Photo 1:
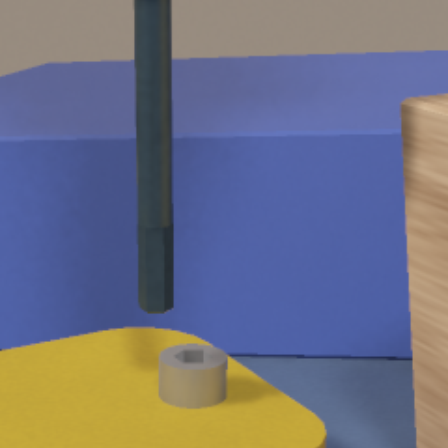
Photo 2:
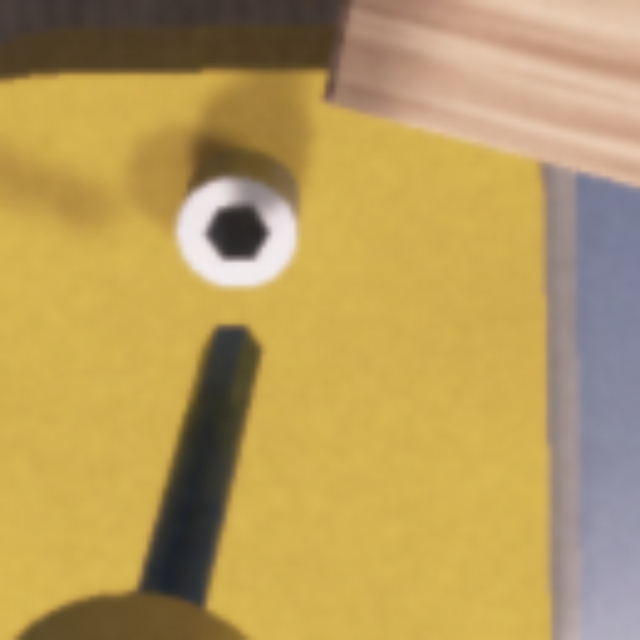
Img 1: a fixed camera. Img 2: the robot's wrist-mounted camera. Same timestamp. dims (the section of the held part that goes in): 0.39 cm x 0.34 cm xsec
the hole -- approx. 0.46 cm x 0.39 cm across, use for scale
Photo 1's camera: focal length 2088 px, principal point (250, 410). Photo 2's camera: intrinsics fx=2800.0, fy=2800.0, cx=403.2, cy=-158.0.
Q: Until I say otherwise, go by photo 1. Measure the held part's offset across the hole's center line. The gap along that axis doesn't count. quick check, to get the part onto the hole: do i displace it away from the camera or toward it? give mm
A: away from the camera, 2.4 mm
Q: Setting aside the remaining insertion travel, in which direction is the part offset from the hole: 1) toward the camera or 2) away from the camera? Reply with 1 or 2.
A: 1
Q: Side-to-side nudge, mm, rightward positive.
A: 4.2 mm
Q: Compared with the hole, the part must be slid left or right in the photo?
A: Right
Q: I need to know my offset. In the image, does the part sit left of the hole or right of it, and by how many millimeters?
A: Left of it, 4.2 mm
